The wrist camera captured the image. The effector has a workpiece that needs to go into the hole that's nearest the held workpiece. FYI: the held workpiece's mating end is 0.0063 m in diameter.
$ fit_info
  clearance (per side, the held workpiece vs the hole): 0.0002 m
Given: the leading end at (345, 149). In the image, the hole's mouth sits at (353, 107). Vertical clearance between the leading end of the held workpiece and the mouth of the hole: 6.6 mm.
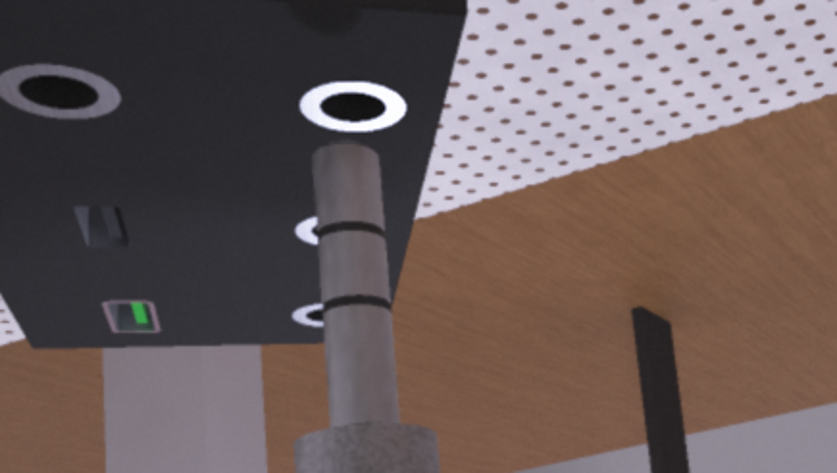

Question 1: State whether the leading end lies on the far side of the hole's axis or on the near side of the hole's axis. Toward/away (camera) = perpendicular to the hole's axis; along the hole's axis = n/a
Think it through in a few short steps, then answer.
Leading end at (345, 149), hole at (353, 107)
Gap along the axis ≈ 6.6 mm
Pushed straight in, it lands at (340, 89)
Its miss has a component of 17.4 px to the near side
Scale that way ≈ 4.83 px/mm
Offset = 17.4 / 4.83 = 3.6 mm
=> Near side
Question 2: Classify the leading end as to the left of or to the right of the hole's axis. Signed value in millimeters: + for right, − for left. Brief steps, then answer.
Leading end at (345, 149), hole at (353, 107)
Gap along the axis ≈ 6.6 mm
Pushed straight in, it lands at (340, 89)
Its miss has a component of 11.5 px left
Scale that way ≈ 10.24 px/mm
Offset = 11.5 / 10.24 = 1.1 mm
=> -1.1
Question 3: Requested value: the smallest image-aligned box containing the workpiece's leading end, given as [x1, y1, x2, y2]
[321, 139, 368, 159]
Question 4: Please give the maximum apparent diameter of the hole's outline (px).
67
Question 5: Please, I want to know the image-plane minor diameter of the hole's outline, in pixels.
31
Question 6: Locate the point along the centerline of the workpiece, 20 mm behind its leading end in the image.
(359, 340)
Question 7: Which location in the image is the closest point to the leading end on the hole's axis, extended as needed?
(357, 165)
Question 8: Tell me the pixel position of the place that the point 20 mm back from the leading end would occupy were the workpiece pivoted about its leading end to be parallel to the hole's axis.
(359, 340)
